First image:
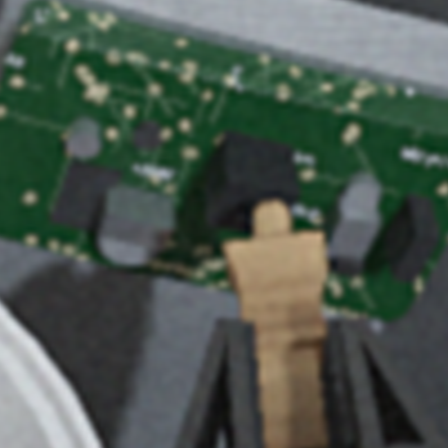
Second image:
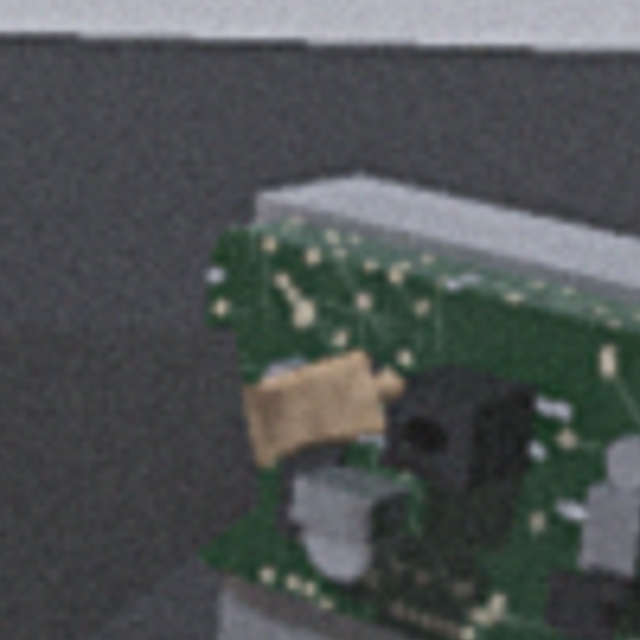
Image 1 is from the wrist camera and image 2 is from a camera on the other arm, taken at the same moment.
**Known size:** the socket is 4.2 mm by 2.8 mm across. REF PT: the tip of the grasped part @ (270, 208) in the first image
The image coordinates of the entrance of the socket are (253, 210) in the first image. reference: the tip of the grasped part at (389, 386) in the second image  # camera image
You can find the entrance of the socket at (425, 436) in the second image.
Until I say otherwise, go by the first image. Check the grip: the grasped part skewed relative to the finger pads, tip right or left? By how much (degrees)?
1° right
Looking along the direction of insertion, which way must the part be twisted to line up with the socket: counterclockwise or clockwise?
clockwise
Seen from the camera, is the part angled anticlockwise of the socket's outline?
Yes
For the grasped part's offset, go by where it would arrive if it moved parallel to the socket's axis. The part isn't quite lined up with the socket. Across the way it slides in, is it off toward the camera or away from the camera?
toward
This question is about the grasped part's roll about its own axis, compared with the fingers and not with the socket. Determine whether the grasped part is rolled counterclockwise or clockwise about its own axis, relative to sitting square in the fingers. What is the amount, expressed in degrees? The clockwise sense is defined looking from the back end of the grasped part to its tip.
Hard to tell from this view: somewhere between 2° counterclockwise and 36° counterclockwise. I'd look again from closer, or from another side.
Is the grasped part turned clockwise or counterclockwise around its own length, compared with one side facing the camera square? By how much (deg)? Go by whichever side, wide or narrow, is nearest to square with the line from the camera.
Unclear from this view: probably between 20° clockwise and 24° counterclockwise. A closer look or another angle would help.
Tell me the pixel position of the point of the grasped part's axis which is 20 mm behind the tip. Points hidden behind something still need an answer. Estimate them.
(282, 333)
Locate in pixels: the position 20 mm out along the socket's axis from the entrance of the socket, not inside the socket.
(263, 329)
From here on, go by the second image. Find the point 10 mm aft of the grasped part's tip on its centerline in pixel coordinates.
(314, 408)
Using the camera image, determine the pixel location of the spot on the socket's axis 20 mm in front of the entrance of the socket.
(277, 484)
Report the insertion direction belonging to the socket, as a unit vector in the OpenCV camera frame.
[0.61, -0.12, 0.78]
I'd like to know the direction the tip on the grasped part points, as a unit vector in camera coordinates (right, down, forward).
[0.62, -0.12, 0.78]
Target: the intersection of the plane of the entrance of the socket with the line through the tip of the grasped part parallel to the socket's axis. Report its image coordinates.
(430, 375)
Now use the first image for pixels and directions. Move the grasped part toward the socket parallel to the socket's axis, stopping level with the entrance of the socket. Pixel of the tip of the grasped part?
(267, 177)
